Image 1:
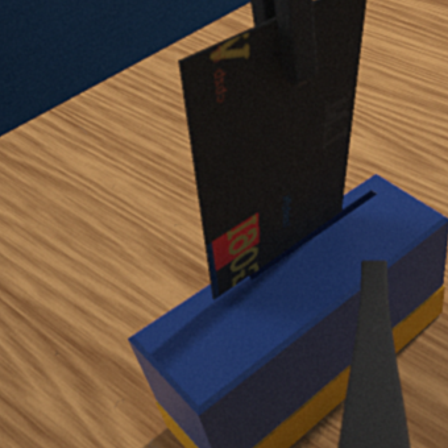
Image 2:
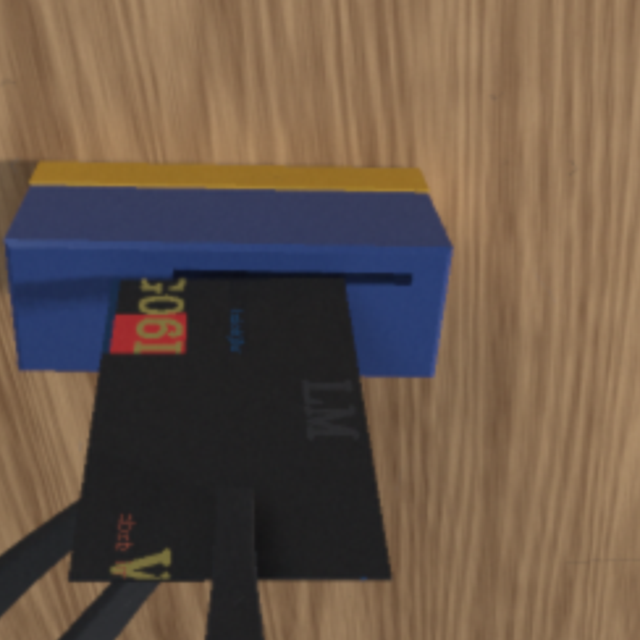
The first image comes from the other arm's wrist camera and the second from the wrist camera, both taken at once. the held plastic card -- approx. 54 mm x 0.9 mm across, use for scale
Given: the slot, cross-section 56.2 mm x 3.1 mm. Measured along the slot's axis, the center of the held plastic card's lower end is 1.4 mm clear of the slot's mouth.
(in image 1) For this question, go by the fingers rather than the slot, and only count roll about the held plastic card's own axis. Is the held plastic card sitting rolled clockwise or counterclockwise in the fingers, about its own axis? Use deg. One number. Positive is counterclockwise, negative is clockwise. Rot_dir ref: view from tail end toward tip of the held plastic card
0

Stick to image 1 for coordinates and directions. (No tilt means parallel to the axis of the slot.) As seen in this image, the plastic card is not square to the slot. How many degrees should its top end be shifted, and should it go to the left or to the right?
6 degrees, to the left

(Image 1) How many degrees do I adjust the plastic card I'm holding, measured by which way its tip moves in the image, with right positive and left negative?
6°

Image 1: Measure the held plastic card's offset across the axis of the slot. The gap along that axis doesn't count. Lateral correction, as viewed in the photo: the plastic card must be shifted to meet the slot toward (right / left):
Right

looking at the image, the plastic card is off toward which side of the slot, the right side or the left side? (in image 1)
the left side

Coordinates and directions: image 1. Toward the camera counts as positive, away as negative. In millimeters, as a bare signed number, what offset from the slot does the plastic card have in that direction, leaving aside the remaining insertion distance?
8.8

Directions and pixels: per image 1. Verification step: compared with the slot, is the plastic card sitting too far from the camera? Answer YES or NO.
NO

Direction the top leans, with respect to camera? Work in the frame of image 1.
Toward the camera.

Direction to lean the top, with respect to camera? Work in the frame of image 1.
Away from the camera.
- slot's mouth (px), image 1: (316,231)
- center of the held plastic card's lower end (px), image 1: (281,252)
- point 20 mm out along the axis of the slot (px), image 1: (311,186)
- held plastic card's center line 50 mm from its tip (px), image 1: (282,136)
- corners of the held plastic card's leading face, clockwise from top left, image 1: (216,296), (337,212), (339,213), (218,298)
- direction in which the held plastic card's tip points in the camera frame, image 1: [-0.12, 0.62, 0.77]
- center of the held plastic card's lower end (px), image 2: (228,279)
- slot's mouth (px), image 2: (292,277)
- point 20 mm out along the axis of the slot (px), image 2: (296,318)
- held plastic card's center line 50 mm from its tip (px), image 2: (229,429)
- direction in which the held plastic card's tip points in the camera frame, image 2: [-0.01, -0.65, 0.76]
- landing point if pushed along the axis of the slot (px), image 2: (228,277)
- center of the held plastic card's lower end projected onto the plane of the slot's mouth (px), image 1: (282,255)
